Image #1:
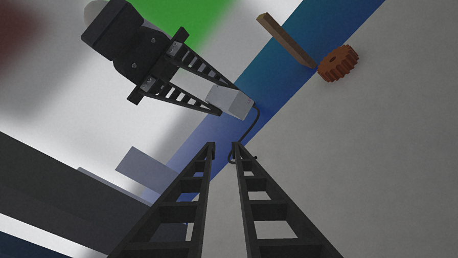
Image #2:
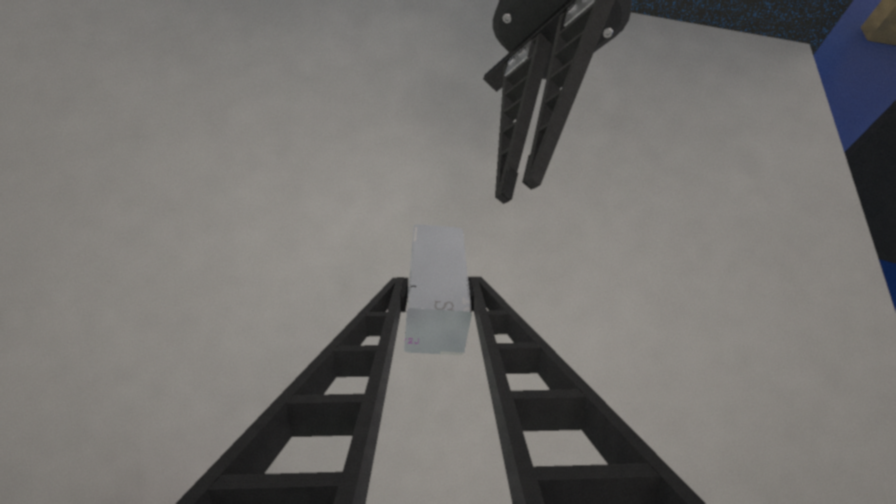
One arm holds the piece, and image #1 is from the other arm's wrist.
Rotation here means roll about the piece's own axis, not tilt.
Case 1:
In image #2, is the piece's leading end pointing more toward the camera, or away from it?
away

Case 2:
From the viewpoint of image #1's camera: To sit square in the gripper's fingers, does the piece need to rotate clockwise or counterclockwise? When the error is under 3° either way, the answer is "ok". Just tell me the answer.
clockwise
